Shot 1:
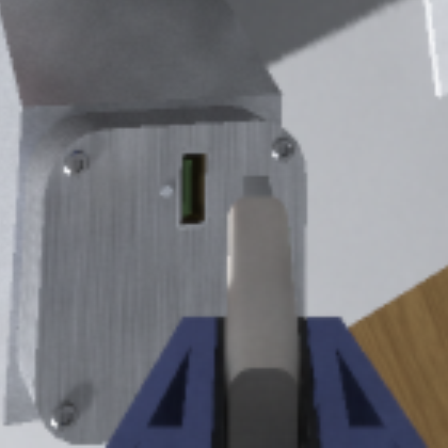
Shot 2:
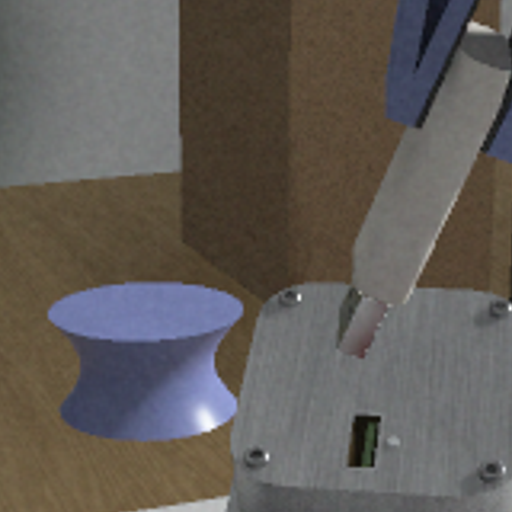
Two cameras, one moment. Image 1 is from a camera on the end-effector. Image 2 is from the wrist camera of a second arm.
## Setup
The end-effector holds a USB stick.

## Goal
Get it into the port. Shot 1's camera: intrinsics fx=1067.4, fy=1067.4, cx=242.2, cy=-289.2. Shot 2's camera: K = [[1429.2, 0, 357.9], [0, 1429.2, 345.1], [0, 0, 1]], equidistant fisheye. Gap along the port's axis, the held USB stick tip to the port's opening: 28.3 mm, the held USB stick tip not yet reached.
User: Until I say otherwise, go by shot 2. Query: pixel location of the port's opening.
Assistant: (363, 440)

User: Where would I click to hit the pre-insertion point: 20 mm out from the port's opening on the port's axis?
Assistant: (360, 358)

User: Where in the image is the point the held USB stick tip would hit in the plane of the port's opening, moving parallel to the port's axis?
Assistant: (356, 453)

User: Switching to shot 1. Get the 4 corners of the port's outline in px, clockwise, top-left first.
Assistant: (181, 154), (206, 152), (204, 222), (179, 225)

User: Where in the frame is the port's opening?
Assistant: (193, 188)

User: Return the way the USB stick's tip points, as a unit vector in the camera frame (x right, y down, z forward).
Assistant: [0.00, 0.00, 1.00]

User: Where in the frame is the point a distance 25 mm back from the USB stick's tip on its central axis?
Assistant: (259, 296)

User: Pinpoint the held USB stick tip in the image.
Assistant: (257, 211)

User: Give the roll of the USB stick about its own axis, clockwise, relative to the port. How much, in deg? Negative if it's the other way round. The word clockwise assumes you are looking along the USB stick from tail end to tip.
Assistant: -3.3

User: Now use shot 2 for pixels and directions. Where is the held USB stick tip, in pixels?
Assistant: (351, 334)

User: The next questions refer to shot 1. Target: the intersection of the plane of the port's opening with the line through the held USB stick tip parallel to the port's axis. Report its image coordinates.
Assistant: (198, 170)

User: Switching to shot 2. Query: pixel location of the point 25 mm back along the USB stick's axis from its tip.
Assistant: (410, 205)

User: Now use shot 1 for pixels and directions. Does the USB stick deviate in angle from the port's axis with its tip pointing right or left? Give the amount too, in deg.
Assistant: right, 21.8°

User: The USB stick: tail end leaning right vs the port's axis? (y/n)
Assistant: no

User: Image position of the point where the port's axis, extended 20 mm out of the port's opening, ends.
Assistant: (232, 218)

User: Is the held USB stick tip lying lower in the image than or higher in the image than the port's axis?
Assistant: higher

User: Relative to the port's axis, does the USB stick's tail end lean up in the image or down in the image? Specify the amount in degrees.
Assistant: down, 9.6°

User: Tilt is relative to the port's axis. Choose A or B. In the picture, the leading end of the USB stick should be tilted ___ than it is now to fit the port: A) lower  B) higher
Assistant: A

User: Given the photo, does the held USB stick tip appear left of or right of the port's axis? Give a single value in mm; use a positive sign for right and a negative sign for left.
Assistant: 1.0

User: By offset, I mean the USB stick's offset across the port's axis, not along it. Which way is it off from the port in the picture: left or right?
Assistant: Right

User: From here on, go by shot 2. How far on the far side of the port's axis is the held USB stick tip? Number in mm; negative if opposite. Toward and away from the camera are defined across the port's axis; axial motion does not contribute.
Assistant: -3.0

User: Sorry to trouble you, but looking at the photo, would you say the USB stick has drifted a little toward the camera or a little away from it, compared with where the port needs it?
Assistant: toward
